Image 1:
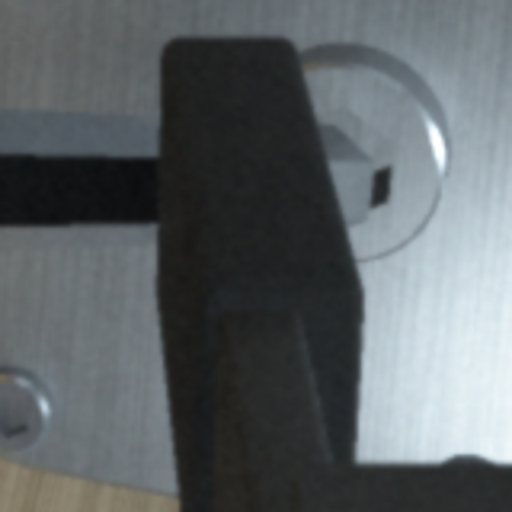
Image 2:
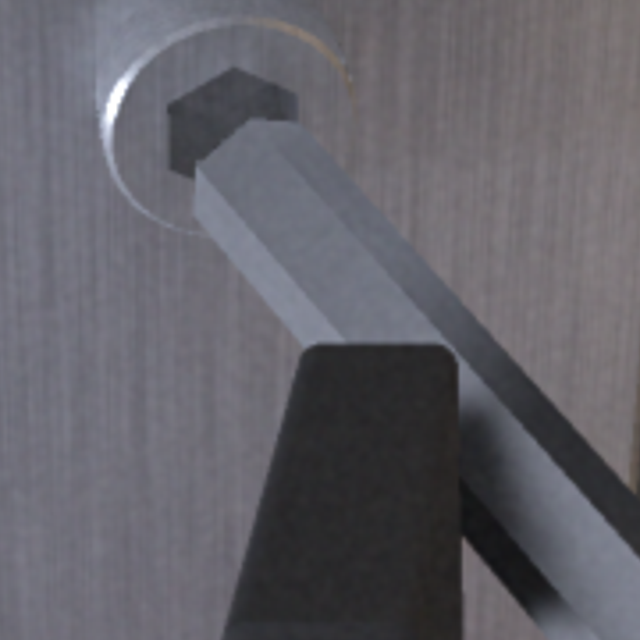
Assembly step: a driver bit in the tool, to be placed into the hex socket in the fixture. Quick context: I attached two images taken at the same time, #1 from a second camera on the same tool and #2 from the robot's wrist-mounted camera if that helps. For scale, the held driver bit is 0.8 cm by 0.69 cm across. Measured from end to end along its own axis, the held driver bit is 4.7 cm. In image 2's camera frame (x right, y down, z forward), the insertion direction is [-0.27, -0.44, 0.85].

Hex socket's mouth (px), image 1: (338, 164)
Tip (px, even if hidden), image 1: (331, 182)
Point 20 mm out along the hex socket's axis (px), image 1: (297, 264)
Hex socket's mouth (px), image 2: (233, 132)
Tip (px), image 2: (242, 163)
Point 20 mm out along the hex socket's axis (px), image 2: (286, 323)
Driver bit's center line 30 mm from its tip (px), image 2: (556, 525)
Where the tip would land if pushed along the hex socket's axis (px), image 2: (233, 131)
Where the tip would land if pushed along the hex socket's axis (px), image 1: (338, 165)
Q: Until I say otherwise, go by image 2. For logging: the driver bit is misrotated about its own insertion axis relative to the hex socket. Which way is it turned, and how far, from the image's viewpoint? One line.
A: counterclockwise 3 degrees
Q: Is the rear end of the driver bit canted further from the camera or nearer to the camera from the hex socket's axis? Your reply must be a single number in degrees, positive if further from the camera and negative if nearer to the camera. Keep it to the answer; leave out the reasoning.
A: +20
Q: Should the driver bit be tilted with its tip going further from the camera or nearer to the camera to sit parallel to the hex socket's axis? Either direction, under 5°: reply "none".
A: Further
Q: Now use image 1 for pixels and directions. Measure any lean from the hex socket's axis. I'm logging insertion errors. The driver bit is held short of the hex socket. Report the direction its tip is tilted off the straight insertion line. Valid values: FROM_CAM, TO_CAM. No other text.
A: FROM_CAM
